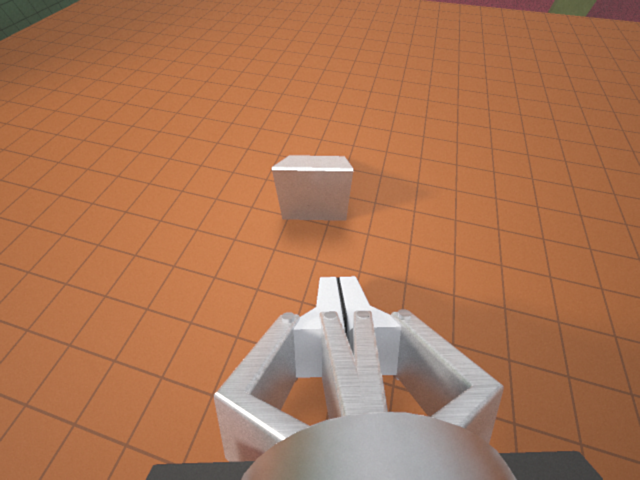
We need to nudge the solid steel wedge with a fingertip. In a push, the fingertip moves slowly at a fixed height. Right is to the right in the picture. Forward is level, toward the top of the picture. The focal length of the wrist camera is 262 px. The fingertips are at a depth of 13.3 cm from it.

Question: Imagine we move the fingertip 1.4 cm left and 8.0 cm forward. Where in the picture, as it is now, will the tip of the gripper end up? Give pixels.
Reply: (312, 179)

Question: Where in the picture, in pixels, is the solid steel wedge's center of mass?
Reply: (314, 180)

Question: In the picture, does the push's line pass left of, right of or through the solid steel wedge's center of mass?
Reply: Through it

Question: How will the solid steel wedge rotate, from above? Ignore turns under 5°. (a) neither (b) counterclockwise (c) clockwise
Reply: a

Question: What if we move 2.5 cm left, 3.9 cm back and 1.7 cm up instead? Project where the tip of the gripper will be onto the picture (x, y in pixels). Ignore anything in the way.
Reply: (276, 382)

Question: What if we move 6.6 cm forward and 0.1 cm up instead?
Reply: (334, 194)
